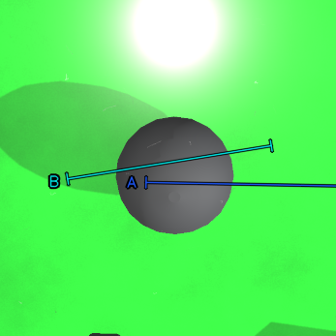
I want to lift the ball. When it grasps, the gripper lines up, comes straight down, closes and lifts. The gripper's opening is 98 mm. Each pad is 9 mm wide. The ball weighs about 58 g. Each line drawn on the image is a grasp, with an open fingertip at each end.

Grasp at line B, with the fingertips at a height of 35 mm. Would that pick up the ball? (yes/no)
yes
